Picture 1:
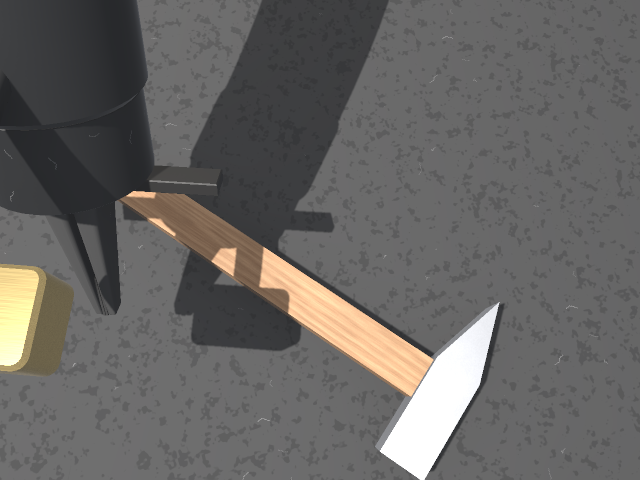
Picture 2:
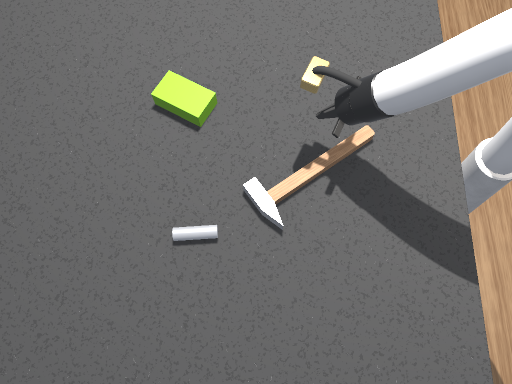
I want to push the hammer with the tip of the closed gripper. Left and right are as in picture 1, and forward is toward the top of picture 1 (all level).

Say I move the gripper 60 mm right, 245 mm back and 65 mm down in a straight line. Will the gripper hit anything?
Yes
